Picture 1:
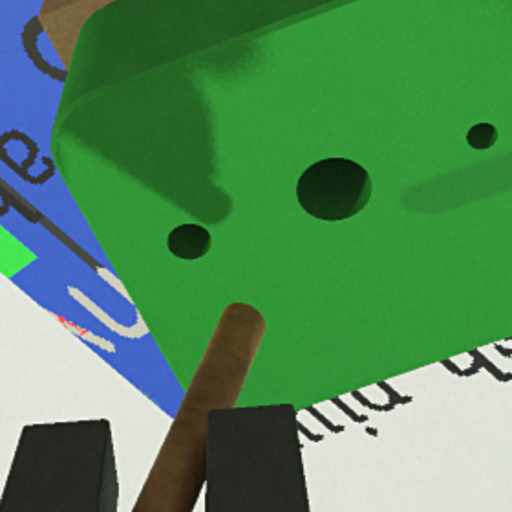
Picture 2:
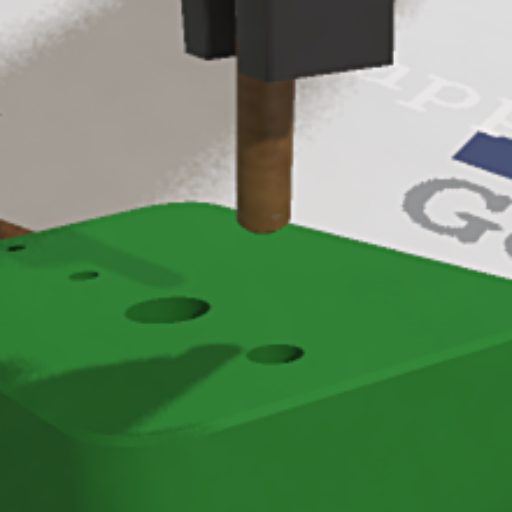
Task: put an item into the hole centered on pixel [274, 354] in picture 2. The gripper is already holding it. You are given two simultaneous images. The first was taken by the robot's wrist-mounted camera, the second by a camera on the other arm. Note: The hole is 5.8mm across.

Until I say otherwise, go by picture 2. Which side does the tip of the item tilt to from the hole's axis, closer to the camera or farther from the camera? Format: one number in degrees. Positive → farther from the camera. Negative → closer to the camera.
19
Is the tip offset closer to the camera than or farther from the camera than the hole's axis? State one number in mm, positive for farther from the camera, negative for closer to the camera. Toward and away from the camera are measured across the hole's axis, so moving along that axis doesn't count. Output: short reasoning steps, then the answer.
Picture 2: tip at [263, 223], hole at [274, 354]
Picture 1: tip at [245, 317], hole at [189, 241]
Let g be the gap along the axis, d the offset away from picture 2's camera, and s the offset to the right in picture 2
s ≈ -0.6 mm
In picture 2 it looks 13.5 mm out along the axis: 0.94 g + 0.34 d = 13.5
In picture 1 it looks 7.3 mm across the axis (right is positive): 0.99 d - 0.16 s = 7.3
Solving: g = 11.7 mm, d = 7.3 mm
Answer: 7.3
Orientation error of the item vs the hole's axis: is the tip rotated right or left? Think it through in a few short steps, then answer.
Tip at [263, 223]
10 mm back along its center line: [264, 136]
If it were straight, that would be at [258, 126]
The difference has a component of 5.6 px right
At about 10.39 px/mm, that's 5.6 / 10.39 = 0.5 mm
Its tail end leans asin(0.5 / 10) = 3° that way, so its tip points left
Answer: left
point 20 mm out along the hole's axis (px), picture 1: [181, 369]
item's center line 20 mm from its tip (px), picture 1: [184, 460]
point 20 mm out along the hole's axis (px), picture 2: [266, 156]
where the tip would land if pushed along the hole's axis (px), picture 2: [268, 330]
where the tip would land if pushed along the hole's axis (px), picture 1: [245, 247]
